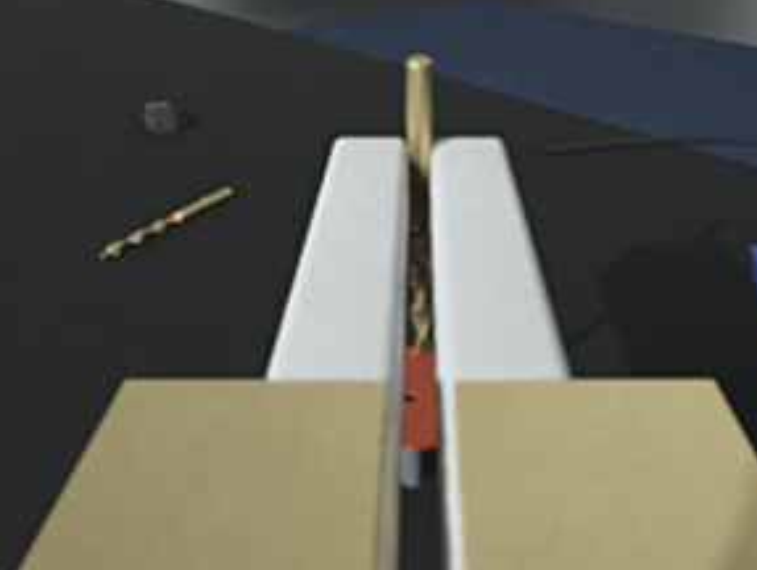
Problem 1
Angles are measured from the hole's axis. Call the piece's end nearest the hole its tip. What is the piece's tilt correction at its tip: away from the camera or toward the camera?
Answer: The tip needs 10° toward the camera.
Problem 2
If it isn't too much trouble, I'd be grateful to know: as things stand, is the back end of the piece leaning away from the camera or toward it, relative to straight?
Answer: Toward
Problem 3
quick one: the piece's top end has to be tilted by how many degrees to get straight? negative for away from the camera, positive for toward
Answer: -10°
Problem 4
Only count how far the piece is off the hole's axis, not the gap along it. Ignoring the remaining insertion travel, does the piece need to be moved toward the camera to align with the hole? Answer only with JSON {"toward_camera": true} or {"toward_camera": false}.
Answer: {"toward_camera": false}
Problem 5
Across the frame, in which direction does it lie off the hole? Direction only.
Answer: right
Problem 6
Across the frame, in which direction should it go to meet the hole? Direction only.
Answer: left
